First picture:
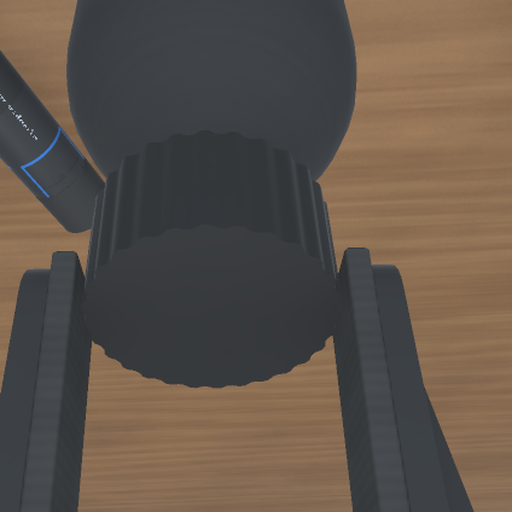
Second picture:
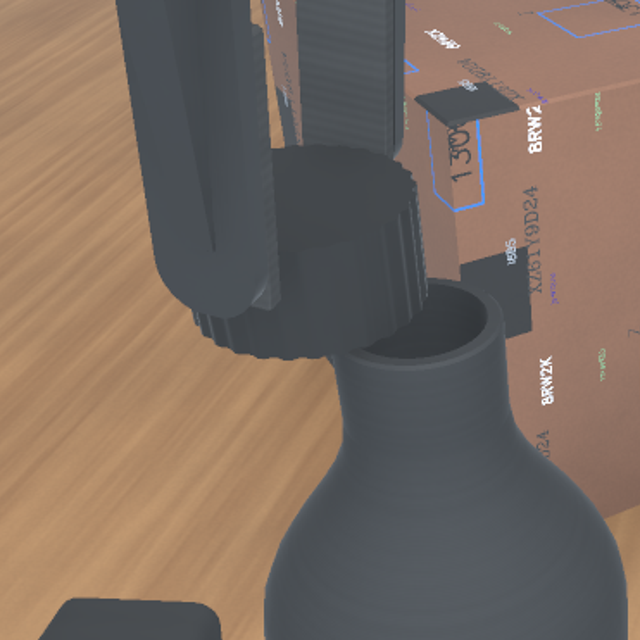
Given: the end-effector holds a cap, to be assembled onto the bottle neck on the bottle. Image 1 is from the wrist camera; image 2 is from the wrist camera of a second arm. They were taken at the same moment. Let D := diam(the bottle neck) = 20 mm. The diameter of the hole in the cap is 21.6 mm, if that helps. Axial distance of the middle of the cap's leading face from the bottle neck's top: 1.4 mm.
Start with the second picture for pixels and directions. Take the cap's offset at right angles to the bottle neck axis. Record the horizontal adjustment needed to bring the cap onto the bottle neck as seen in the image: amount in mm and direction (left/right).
11.3 mm right
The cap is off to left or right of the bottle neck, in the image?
Left
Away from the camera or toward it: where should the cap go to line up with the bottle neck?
Toward it
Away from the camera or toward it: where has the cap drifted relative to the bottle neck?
Away from it
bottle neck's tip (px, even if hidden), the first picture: [216, 292]
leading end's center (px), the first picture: [211, 229]
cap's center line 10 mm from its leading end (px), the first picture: [212, 296]
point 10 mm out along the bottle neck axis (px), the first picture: [217, 354]
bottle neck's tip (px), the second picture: [416, 319]
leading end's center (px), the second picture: [312, 297]
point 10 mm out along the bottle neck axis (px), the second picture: [407, 242]
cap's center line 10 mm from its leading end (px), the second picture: [299, 220]
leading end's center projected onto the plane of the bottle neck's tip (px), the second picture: [314, 307]
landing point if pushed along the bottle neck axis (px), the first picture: [211, 221]
